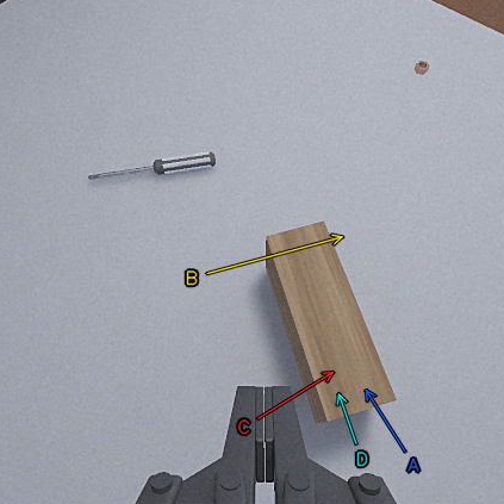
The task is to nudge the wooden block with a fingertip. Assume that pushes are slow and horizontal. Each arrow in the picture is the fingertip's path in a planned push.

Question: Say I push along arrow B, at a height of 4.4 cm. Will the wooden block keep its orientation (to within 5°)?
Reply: No.
